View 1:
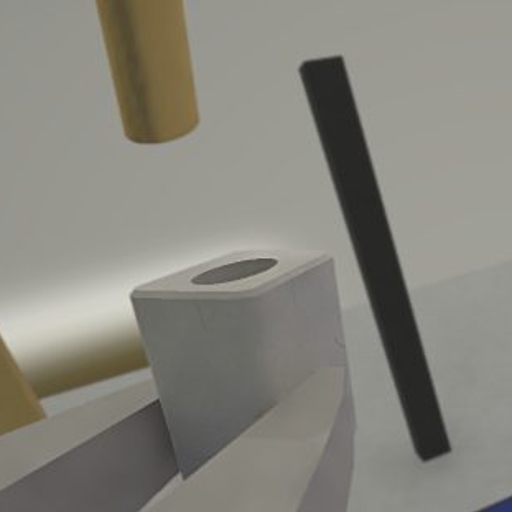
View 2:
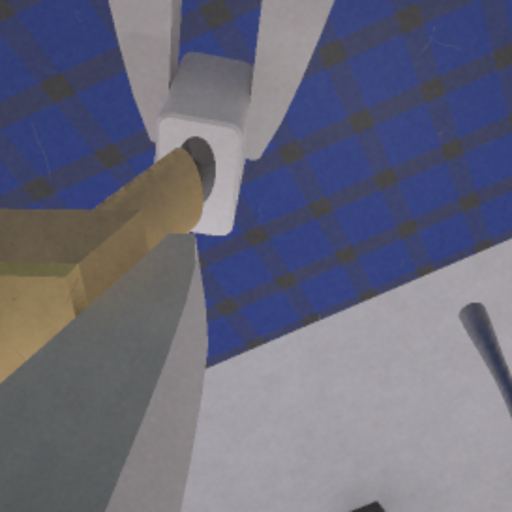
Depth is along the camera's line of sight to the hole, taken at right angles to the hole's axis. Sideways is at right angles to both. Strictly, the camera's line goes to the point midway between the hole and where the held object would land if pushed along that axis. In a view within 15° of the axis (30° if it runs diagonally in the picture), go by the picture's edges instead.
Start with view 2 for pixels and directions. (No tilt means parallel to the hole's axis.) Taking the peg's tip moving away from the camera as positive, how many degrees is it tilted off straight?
10°

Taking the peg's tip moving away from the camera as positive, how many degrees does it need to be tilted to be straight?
-10°

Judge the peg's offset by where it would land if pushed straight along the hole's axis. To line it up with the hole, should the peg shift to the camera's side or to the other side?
the other side

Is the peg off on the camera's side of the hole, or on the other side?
the camera's side

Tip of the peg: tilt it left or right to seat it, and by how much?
Left by 14°

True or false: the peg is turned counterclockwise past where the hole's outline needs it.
True

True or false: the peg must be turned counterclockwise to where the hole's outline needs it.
False
